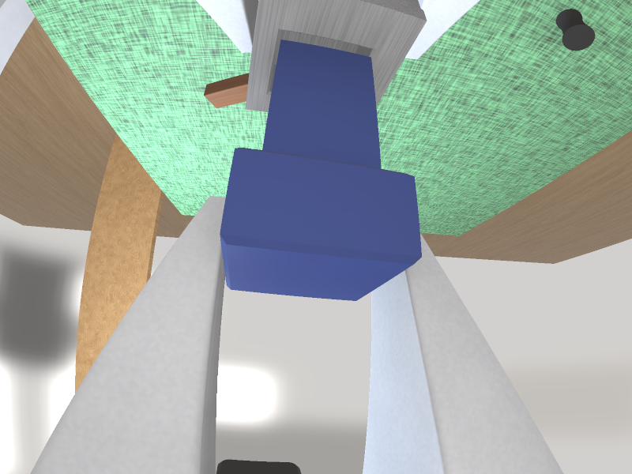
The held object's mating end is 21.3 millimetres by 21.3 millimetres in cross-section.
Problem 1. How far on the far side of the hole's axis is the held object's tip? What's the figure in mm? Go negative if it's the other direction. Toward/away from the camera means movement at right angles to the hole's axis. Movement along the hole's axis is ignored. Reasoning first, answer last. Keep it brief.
Tip at [317, 76], hole at [317, 72]
Gap along the axis ≈ 2.1 mm
Pushed straight in, it lands at [317, 71]
Its miss has a component of 1.0 px toward the camera
Scale that way ≈ 2.76 px/mm
Offset = 1.0 / 2.76 = 0.4 mm
Answer: -0.4

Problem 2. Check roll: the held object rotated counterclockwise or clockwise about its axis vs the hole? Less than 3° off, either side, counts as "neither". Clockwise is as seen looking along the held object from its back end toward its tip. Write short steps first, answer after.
Across its tip, its midline runs from [280, 70] to [353, 83]
Matched to the hole, that would run from [280, 69] to [353, 84]
So it's rolled about 1° counterclockwise
Answer: neither

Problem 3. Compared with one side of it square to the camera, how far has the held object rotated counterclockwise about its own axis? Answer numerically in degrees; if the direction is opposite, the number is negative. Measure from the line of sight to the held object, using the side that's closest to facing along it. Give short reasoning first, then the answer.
Across its tip, its midline runs from [280, 70] to [353, 83]
Square to the camera, that would run from [279, 75] to [354, 79]
So it's rolled about 10° clockwise
Answer: -10

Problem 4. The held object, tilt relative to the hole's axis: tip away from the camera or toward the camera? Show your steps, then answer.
Tip at [317, 76]
50 mm back along its center line: [307, 269]
If it were straight, that would be at [307, 272]
The difference has a component of 2.8 px toward the camera
At about 1.37 px/mm, that's 2.8 / 1.37 = 2.0 mm
Its back end leans asin(2.0 / 50) = 2° that way, so its tip points away from the camera
Answer: away

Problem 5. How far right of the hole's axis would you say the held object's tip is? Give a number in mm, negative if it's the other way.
0.1

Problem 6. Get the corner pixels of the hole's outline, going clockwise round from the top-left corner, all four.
[281, 31], [372, 50], [345, 106], [269, 93]

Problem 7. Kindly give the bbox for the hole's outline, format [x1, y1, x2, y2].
[269, 31, 372, 106]

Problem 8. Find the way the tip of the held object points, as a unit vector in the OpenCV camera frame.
[0.04, -0.93, 0.37]

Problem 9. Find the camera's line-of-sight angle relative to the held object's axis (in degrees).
41°
